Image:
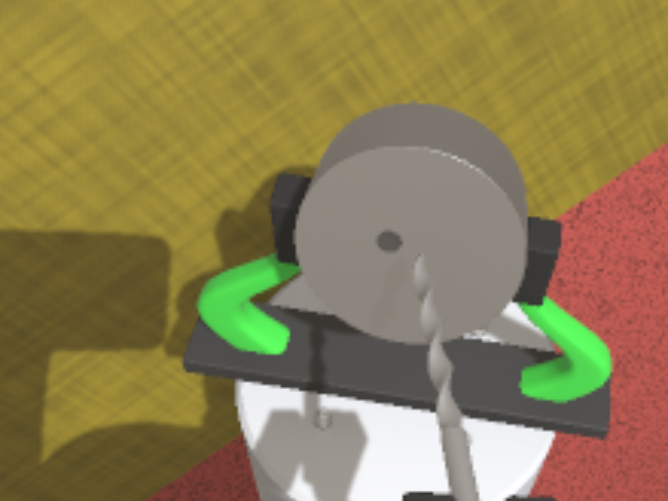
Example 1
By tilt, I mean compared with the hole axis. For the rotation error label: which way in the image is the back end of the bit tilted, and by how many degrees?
Right, 15°
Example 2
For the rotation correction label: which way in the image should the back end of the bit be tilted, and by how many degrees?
Left, 15°
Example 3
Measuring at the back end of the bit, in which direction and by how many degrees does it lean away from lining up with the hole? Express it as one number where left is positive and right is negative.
-15°
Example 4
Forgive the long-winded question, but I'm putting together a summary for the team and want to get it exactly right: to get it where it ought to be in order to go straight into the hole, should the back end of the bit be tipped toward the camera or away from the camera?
Toward
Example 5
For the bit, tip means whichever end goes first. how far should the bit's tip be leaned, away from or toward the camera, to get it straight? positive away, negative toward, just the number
+8°
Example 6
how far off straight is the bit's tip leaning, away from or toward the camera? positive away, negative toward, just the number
-8°
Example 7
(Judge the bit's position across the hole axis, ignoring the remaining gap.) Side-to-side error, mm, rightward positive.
5.9 mm
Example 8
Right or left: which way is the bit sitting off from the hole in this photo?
right
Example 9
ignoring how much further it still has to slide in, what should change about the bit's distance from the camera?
make it farther
